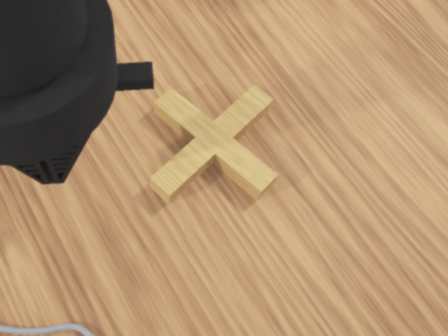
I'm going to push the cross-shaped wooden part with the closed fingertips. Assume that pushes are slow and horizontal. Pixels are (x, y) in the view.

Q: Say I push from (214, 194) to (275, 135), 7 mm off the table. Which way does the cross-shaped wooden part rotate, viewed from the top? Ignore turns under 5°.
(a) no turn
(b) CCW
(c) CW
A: b
